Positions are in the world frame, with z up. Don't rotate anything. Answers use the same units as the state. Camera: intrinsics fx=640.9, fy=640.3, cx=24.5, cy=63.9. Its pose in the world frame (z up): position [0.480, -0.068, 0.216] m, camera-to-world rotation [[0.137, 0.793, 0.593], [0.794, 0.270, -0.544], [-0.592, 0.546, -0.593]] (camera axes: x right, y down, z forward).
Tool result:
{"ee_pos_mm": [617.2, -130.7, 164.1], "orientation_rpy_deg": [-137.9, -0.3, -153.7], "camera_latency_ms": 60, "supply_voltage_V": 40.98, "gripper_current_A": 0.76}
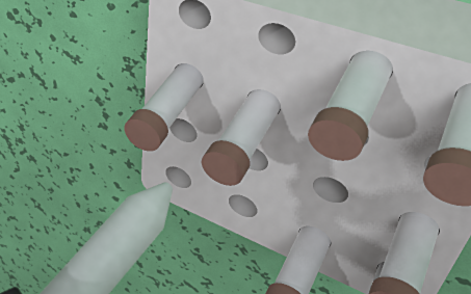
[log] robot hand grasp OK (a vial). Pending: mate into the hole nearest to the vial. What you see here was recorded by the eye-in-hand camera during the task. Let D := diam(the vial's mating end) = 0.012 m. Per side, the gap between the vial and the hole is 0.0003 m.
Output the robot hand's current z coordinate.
164.1 mm
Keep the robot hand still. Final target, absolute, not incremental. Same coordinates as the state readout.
[617.2, -130.7, 164.1]
